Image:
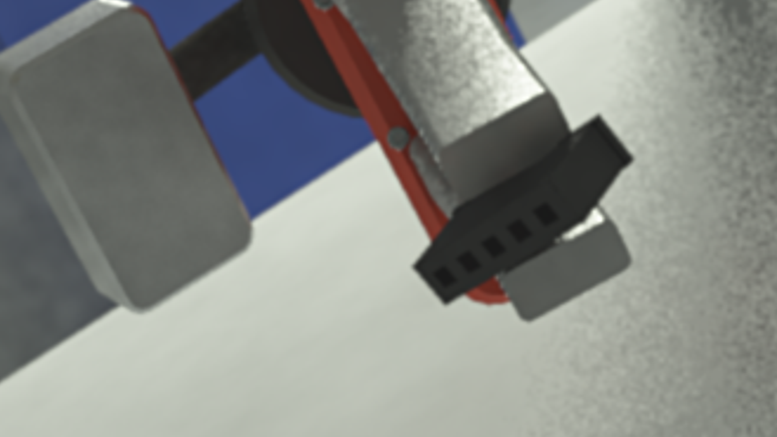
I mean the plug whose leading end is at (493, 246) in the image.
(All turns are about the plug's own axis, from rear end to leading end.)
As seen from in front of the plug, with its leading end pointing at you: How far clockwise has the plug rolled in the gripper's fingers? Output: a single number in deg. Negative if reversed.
-16
